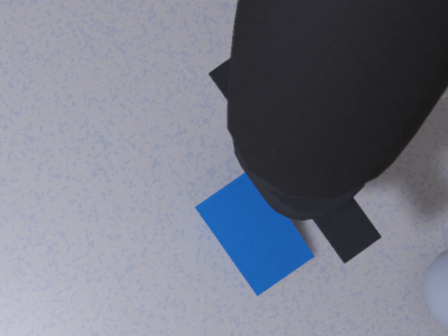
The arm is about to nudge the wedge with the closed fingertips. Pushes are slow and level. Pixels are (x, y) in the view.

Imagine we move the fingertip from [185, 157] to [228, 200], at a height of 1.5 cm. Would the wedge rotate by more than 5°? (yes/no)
no
